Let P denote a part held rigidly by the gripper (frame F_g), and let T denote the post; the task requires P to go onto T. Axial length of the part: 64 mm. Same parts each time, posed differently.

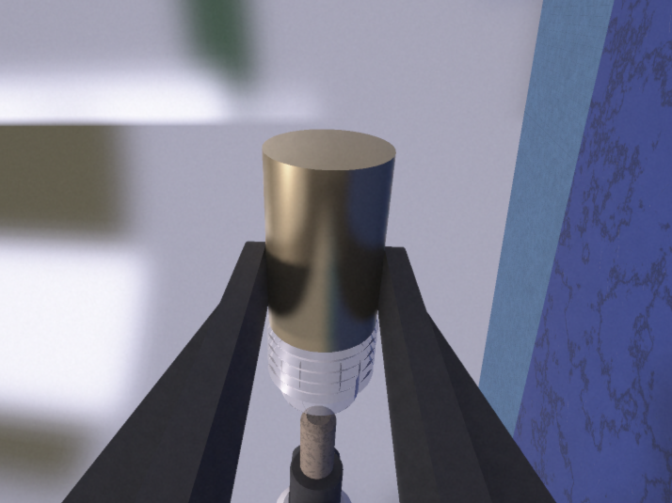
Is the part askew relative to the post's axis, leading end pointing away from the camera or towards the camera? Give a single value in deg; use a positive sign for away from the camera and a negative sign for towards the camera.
0
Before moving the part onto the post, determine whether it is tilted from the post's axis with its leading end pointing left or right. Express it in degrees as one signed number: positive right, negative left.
0
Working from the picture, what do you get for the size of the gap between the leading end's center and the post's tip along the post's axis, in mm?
11.7 mm

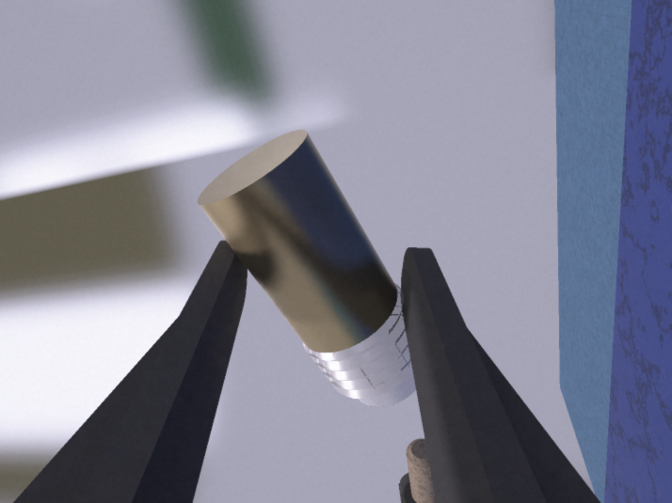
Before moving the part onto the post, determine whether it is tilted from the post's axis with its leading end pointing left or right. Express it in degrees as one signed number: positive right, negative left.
+19
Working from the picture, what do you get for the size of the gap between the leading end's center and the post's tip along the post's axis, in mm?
32.3 mm

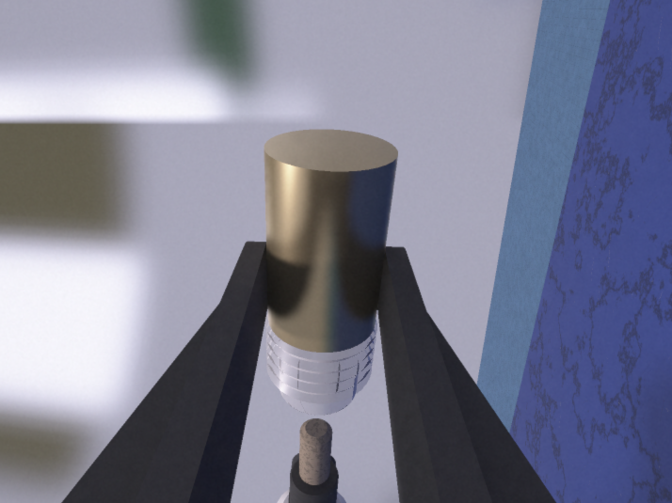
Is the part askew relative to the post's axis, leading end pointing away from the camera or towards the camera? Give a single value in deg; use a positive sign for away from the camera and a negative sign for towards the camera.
0
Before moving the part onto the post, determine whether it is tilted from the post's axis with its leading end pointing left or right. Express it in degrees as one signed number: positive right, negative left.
-1
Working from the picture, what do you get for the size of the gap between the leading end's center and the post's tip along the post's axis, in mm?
25.4 mm

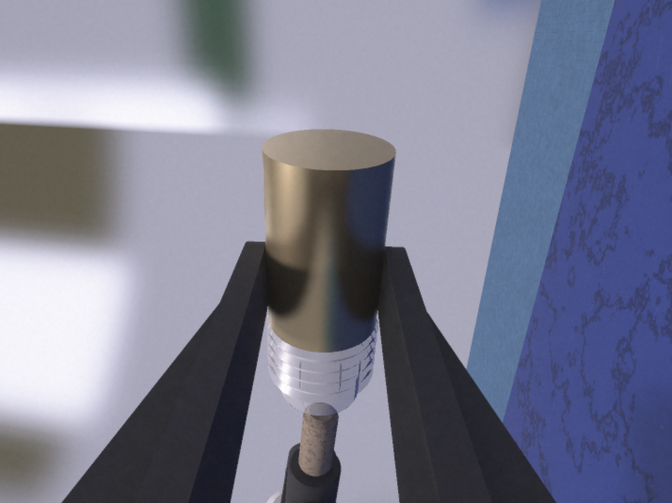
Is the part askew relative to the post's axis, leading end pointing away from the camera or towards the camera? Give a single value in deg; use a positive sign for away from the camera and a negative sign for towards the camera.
+2
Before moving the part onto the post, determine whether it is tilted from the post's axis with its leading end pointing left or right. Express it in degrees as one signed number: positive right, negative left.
+3
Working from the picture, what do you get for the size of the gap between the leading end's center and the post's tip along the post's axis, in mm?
11.6 mm
